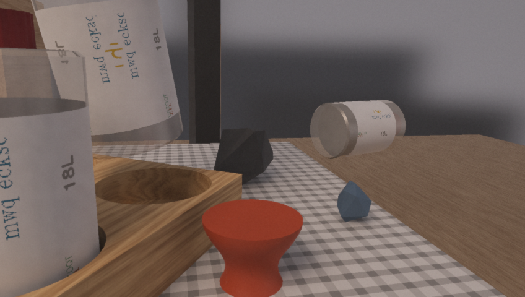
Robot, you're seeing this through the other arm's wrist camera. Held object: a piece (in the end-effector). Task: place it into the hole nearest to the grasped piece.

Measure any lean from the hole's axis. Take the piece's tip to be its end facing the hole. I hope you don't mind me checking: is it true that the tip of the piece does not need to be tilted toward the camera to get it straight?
No

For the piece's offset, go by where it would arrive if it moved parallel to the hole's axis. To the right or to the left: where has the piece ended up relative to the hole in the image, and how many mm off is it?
To the left, 11.3 mm

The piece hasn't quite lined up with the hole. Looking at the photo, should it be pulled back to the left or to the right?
It should be pulled back to the right.

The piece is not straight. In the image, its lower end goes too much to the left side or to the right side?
right

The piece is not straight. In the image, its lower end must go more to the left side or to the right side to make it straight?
left

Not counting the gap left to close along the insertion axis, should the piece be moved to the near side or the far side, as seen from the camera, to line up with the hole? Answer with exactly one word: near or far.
near

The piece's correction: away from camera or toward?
Toward the camera.
